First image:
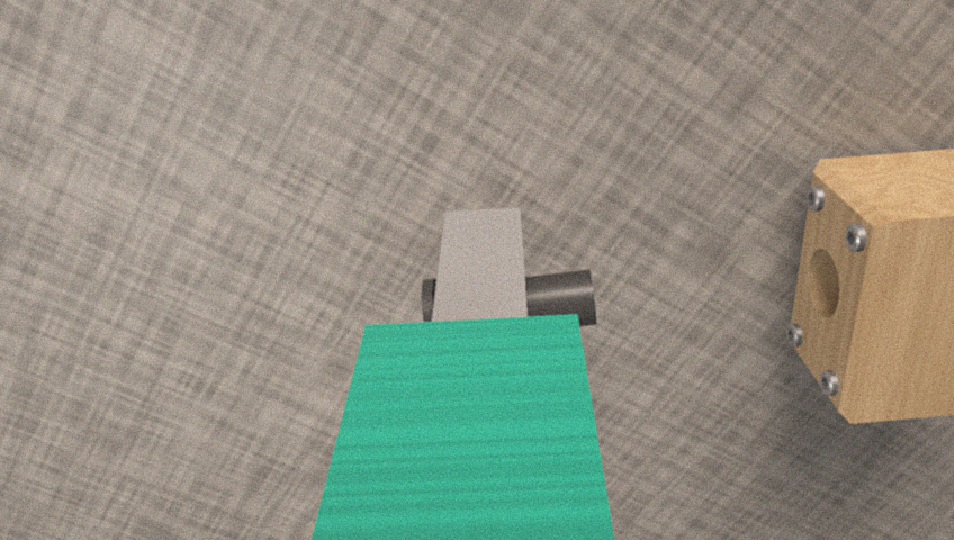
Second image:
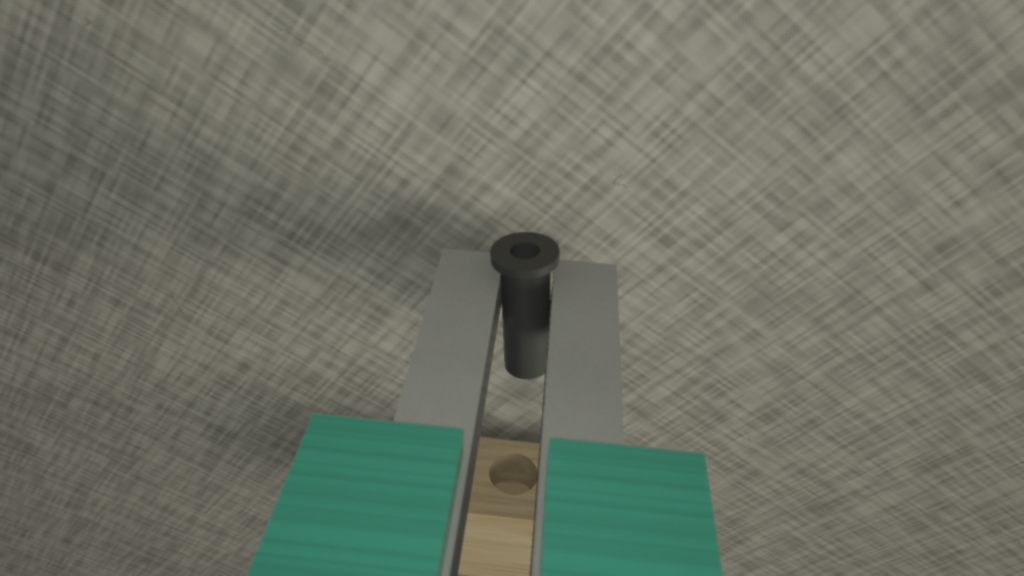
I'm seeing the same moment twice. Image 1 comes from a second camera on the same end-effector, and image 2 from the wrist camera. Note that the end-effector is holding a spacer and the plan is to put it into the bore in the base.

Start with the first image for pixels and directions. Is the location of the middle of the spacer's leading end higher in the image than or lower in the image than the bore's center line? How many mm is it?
higher, 0.9 mm
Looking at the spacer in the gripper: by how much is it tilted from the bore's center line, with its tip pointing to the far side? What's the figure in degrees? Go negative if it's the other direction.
-7
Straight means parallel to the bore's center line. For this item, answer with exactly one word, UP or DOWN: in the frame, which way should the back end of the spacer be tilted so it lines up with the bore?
UP
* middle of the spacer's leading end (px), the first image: (593, 297)
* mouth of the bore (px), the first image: (823, 283)
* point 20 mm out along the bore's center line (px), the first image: (718, 291)
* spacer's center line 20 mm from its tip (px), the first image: (487, 309)
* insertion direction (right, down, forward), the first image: [1.00, -0.08, 0.02]
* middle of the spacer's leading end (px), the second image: (527, 363)
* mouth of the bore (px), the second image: (513, 473)
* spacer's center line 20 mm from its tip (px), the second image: (525, 294)
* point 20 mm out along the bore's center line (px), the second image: (517, 427)
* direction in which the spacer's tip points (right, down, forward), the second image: [0.03, 0.80, 0.60]
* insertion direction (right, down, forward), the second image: [-0.05, 0.74, 0.67]
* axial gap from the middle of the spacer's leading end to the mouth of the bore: 43.5 mm
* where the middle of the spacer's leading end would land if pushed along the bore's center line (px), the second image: (516, 472)
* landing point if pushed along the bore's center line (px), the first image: (822, 278)
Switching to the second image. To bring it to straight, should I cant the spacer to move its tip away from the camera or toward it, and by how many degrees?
Tip away from the camera, 5°
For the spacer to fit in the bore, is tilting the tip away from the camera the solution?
Yes
